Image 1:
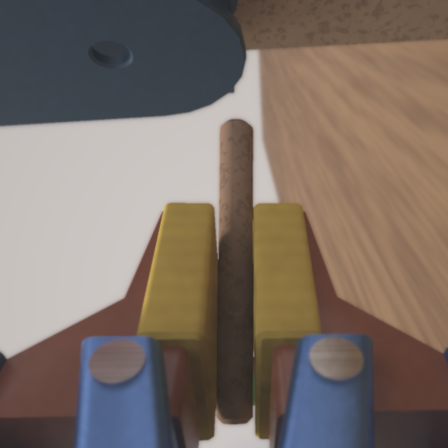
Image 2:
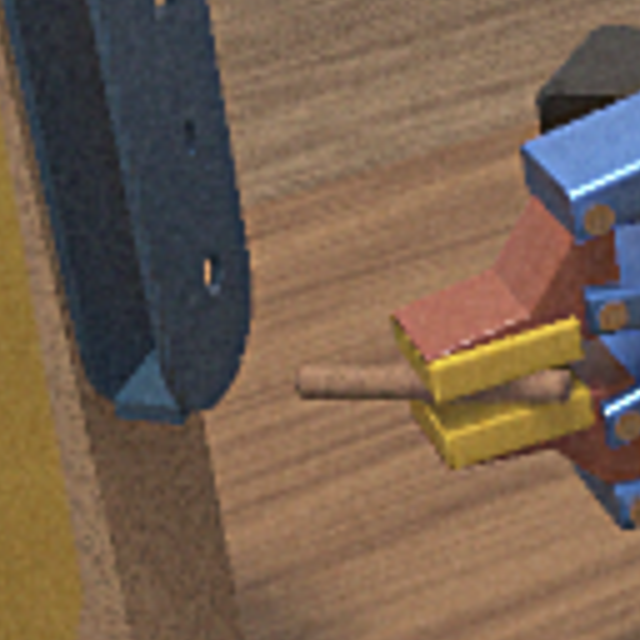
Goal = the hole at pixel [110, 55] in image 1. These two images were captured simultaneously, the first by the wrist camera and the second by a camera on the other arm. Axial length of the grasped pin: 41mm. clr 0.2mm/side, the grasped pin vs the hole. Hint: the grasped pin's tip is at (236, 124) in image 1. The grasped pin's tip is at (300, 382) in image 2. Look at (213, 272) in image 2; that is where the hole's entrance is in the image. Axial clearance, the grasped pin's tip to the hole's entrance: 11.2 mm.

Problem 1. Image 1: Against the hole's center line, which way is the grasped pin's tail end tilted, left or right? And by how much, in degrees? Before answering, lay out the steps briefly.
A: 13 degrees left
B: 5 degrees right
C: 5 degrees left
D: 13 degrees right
Tip at (236, 124)
30 mm back along its center line: (235, 335)
If it were straight, that would be at (255, 334)
The difference has a component of 19.7 px left
At about 7.47 px/mm, that's 19.7 / 7.47 = 2.6 mm
Its tail end leans asin(2.6 / 30) = 5° that way, so its tip points right
Final answer: C
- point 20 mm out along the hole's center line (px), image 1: (117, 189)
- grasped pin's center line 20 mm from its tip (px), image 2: (427, 384)
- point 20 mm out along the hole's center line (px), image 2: (344, 283)
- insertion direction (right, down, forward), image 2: [-0.96, -0.11, 0.25]
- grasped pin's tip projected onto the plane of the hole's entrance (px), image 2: (229, 375)
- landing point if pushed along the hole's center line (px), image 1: (230, 52)
